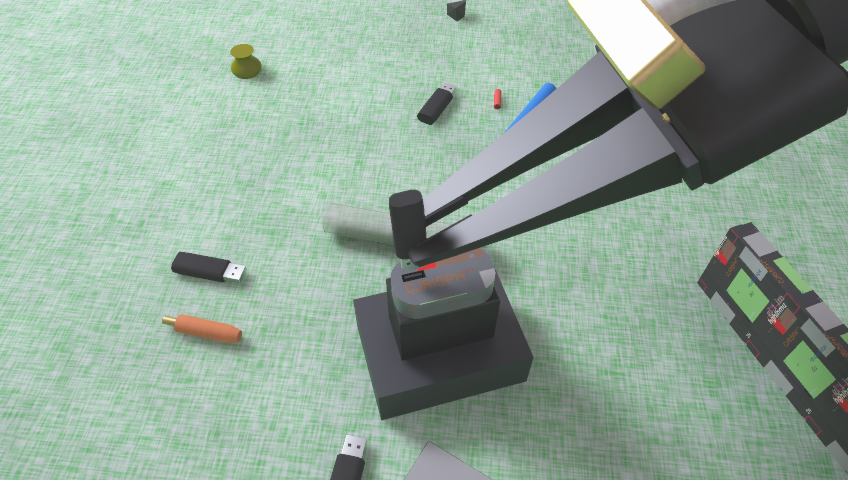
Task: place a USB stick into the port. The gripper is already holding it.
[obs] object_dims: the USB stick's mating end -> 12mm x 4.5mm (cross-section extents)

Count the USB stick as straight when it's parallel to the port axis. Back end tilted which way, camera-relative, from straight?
Away from the camera.
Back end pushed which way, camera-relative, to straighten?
Toward the camera.
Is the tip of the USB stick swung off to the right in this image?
Yes.
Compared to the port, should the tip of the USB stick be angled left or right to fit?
Left.
